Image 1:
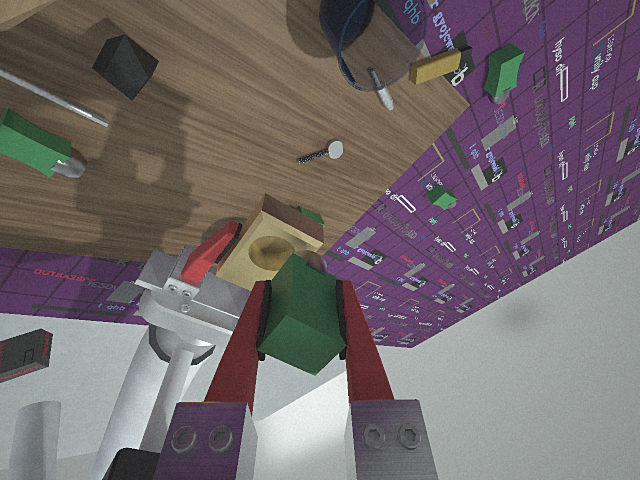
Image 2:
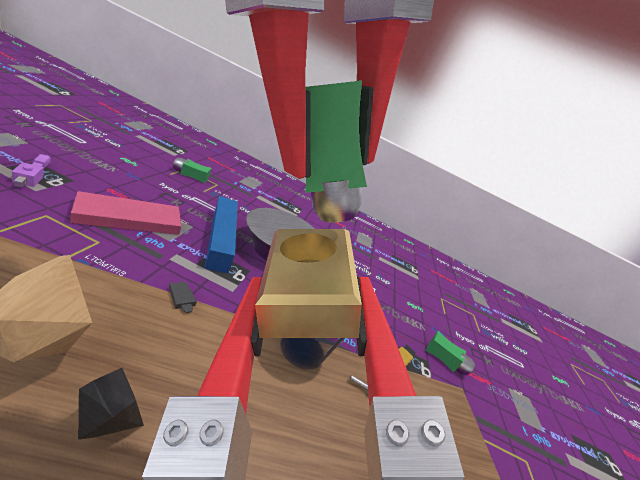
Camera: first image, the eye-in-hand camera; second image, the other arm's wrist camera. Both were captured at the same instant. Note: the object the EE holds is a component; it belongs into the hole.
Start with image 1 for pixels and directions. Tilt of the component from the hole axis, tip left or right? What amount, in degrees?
Right, 1 degree

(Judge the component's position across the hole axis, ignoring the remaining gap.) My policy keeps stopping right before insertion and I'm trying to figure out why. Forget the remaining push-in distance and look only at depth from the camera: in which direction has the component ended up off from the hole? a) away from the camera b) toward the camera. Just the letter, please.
b

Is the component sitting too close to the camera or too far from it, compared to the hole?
Too close

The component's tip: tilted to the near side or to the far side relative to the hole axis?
Far side

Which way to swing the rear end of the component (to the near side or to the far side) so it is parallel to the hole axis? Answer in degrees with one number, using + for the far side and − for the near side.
+10

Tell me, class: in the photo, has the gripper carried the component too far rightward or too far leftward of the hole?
It has carried it too far rightward.

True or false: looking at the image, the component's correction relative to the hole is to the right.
False

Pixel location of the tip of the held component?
(304, 263)

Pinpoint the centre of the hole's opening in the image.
(272, 254)

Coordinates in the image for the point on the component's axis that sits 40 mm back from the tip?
(302, 332)

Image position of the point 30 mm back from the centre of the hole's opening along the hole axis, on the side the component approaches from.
(264, 307)

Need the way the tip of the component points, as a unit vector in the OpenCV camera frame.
[-0.02, -0.49, 0.87]

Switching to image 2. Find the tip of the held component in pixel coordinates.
(337, 216)

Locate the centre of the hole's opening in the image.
(308, 246)

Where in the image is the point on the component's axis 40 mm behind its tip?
(328, 106)

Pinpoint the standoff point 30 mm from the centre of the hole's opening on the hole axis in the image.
(306, 169)

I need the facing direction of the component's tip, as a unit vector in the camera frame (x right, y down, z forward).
[0.10, 0.93, 0.36]

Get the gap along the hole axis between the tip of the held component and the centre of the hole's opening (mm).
8 mm

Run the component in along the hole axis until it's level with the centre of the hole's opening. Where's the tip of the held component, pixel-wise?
(337, 234)

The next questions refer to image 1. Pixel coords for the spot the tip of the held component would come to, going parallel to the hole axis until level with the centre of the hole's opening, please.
(305, 251)

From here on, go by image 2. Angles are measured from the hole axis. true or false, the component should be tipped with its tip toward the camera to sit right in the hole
false

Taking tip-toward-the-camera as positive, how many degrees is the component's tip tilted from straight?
8 degrees

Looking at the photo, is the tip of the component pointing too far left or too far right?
It's pointing too far right.
